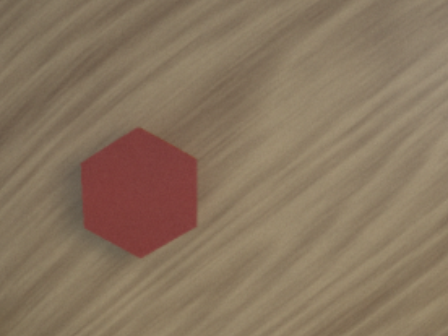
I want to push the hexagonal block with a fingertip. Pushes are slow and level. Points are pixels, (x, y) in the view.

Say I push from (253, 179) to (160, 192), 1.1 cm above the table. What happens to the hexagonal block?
It slides along with almost no turn.
